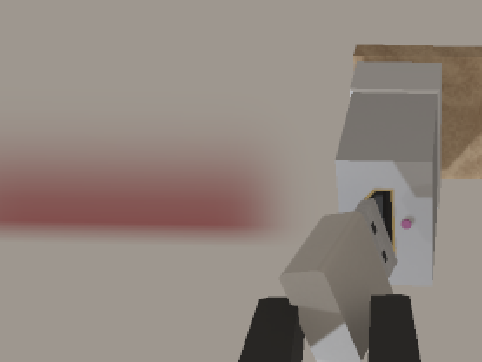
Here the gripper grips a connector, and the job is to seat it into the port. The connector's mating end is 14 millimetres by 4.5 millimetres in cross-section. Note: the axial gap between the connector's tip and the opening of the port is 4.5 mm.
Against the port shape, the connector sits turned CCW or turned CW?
CCW

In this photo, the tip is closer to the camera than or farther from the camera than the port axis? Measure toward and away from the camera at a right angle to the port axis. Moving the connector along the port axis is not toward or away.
closer

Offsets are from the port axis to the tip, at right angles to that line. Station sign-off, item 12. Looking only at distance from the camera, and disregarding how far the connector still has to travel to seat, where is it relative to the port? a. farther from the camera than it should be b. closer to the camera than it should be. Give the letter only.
b

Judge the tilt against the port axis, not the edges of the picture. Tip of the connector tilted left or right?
Right

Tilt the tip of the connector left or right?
Left

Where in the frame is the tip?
(375, 230)

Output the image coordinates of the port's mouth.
(379, 222)

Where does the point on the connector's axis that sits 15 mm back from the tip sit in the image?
(347, 277)

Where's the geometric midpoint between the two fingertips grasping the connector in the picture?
(337, 310)

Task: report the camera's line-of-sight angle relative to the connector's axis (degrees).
38.9

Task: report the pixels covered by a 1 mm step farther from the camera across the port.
4.3

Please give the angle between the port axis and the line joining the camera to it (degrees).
33.8

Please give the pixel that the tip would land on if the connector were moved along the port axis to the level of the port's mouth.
(378, 217)

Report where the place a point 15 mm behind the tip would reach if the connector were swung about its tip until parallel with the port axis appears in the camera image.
(368, 279)
